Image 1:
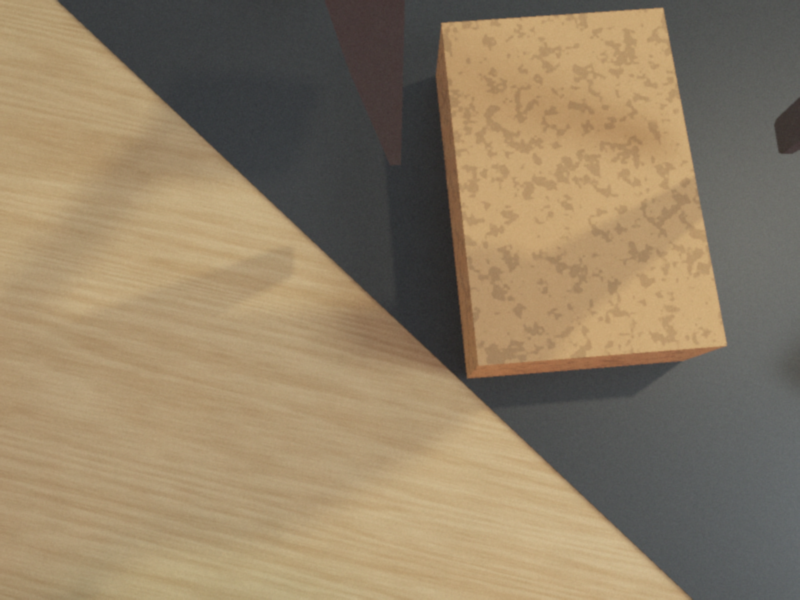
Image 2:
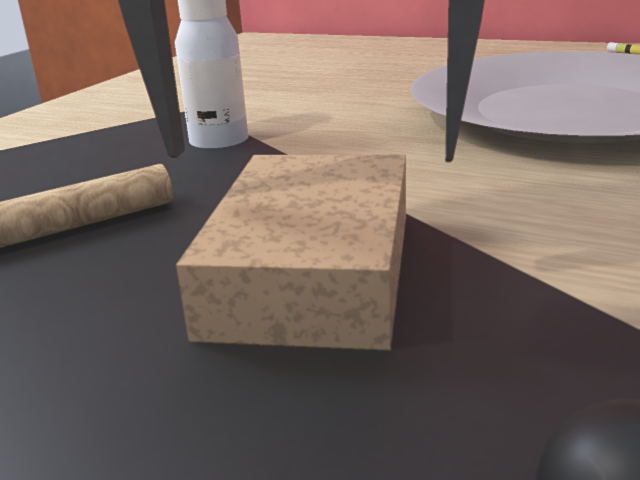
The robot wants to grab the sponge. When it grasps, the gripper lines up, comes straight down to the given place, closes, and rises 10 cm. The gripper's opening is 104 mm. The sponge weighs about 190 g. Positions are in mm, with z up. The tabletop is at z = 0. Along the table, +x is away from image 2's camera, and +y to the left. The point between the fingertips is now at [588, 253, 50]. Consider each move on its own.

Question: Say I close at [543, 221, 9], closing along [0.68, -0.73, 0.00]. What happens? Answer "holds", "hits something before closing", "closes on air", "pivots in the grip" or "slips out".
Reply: slips out

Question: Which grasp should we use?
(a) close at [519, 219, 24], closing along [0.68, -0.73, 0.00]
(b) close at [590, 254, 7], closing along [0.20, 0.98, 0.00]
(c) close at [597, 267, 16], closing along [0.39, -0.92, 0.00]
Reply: (b)

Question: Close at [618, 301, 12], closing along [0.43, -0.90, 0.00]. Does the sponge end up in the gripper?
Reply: No.

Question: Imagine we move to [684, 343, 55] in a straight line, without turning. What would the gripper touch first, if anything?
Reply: Nothing

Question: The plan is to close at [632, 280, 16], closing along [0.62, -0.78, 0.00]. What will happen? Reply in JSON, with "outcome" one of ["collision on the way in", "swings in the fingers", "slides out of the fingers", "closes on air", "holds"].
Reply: {"outcome": "slides out of the fingers"}

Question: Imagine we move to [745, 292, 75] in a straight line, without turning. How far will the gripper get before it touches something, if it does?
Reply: All the way

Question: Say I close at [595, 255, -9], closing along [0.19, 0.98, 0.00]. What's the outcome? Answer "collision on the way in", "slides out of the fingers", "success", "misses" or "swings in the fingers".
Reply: collision on the way in

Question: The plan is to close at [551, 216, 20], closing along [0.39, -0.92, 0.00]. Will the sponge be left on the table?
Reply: Yes

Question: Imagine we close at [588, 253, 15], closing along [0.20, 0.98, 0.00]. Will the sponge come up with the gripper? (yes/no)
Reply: yes

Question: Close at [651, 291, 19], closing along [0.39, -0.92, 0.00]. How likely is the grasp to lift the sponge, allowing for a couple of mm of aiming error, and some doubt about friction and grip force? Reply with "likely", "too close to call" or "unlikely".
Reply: unlikely
